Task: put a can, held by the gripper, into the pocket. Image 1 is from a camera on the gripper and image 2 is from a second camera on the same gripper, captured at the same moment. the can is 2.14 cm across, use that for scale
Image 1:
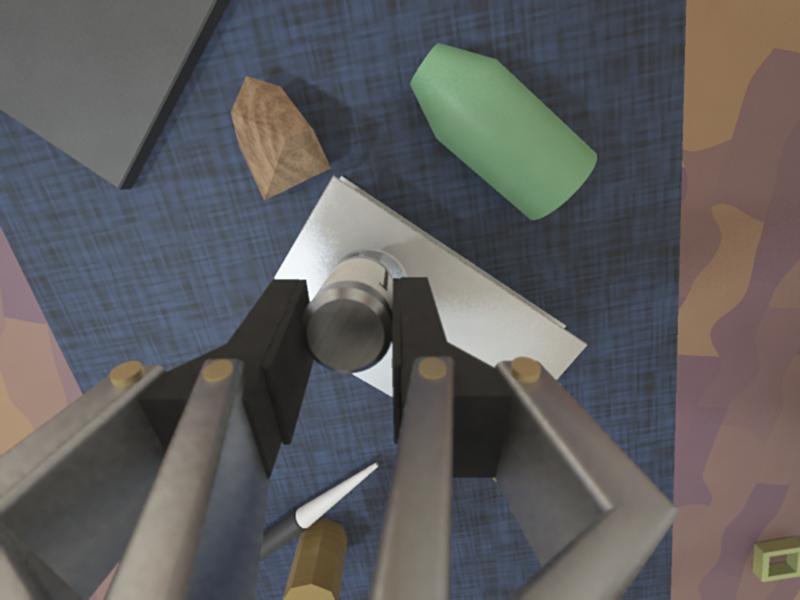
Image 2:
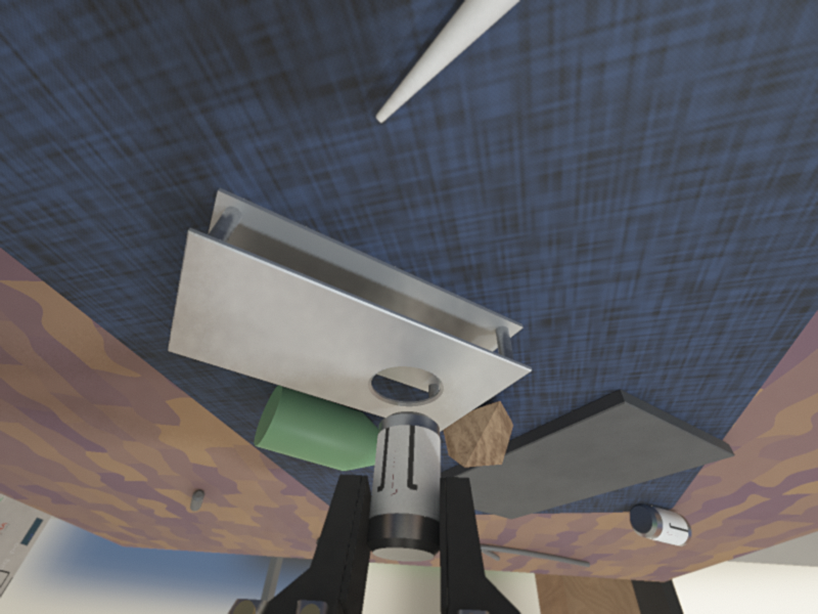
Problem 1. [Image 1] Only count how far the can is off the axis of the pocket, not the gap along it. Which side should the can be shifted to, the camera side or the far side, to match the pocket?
The far side, 2.8 mm.
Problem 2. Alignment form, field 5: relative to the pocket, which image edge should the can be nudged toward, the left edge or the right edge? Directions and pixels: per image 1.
Right edge
